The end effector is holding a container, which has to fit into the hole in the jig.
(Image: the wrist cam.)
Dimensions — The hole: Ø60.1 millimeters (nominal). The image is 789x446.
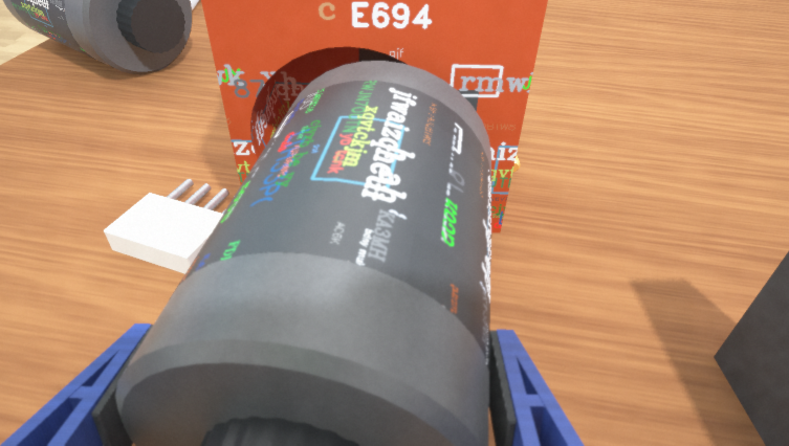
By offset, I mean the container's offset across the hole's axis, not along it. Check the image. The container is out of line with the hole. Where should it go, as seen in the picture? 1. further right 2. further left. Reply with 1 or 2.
2

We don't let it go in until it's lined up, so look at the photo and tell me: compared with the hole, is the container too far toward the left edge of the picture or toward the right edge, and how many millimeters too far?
Toward the right edge, 10.5 mm

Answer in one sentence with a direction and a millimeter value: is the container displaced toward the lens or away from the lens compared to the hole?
It is displaced 2.6 mm toward the lens.

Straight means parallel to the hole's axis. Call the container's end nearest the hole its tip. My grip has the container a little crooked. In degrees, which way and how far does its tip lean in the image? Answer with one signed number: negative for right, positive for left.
-8°
